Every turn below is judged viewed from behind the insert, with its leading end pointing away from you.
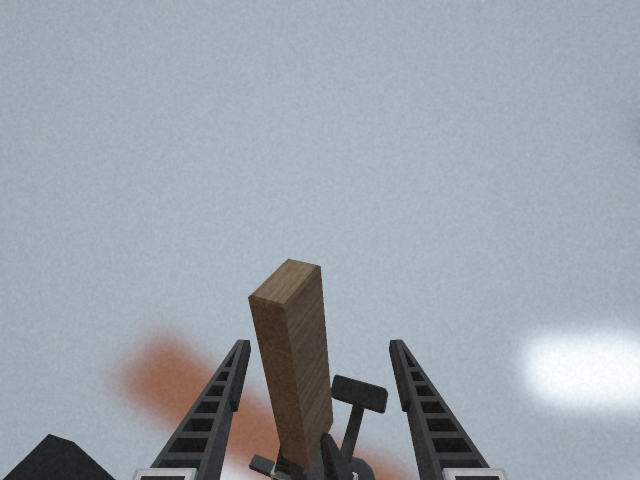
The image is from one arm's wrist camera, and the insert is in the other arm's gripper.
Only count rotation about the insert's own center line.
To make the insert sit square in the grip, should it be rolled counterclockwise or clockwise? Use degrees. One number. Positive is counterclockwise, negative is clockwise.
-5
